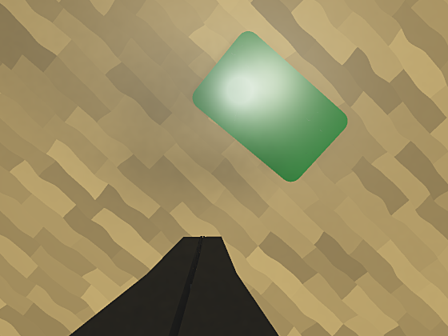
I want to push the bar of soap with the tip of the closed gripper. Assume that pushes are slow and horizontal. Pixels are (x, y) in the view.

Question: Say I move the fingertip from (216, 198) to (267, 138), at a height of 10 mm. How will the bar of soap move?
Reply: It slides, and turns counterclockwise by about 20° (seen from above).
